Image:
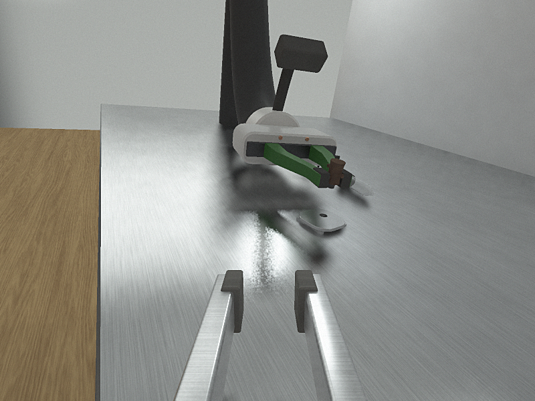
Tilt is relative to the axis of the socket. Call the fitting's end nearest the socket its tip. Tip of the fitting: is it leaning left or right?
Left.
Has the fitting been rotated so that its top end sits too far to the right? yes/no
yes
